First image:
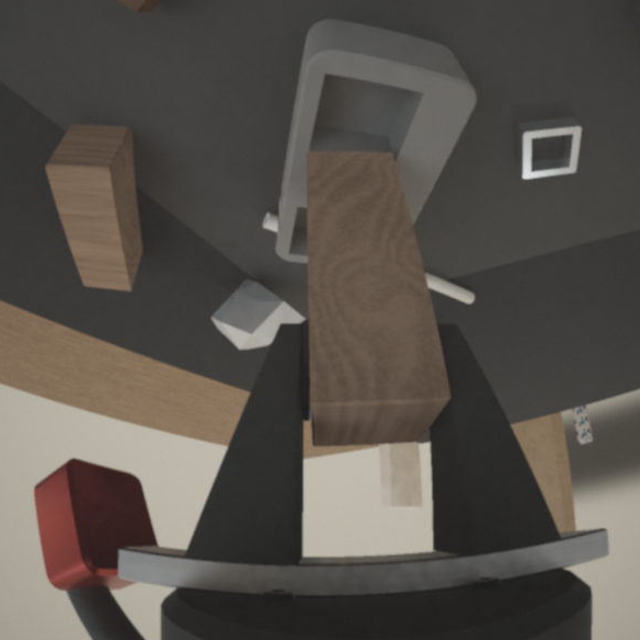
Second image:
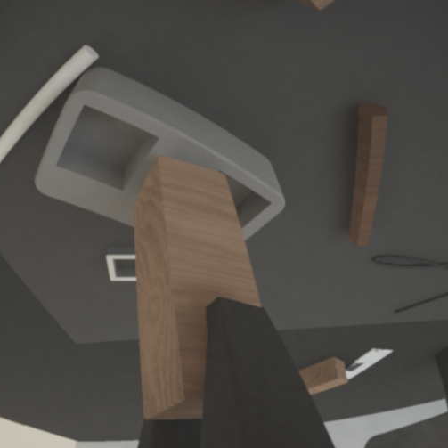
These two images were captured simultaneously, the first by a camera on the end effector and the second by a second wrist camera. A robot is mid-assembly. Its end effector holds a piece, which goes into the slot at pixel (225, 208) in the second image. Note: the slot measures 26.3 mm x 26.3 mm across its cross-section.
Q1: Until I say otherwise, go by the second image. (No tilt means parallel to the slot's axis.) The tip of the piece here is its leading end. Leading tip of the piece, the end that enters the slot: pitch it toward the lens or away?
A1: Away

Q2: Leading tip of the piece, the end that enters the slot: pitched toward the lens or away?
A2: Toward the lens

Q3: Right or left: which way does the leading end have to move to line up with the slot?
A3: Right

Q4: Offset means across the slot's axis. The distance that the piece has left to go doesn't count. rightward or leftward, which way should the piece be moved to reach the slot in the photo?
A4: rightward

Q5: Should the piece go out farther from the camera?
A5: Yes

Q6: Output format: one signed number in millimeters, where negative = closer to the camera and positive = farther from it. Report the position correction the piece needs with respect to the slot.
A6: 14

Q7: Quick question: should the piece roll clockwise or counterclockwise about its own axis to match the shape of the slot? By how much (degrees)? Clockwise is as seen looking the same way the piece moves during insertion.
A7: Clockwise, 9.8 deg

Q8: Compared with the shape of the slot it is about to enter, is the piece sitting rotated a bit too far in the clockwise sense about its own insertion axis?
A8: No

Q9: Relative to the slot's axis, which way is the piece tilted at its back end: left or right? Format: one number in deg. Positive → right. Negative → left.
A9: 3.8

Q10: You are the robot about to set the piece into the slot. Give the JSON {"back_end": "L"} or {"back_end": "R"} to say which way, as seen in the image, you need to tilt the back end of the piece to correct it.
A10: {"back_end": "L"}

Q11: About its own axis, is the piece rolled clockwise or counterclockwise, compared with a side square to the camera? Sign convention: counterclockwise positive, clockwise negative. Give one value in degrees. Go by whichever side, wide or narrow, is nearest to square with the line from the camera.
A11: -30.3
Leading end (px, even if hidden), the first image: (347, 183)
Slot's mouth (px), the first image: (363, 121)
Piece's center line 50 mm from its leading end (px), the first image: (363, 316)
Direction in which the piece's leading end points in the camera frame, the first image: [-0.03, -0.86, 0.52]
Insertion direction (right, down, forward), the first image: [0.00, -0.90, 0.43]
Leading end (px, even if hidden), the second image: (177, 188)
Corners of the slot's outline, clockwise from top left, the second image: (219, 170), (272, 203), (229, 239), (177, 214)
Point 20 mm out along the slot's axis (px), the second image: (231, 245)
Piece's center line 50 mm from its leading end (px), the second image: (196, 312)
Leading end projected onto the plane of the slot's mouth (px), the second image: (177, 184)
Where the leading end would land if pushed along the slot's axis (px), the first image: (347, 178)

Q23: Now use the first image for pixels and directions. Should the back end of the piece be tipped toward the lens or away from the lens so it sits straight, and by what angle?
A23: Away from the lens, 5.1°
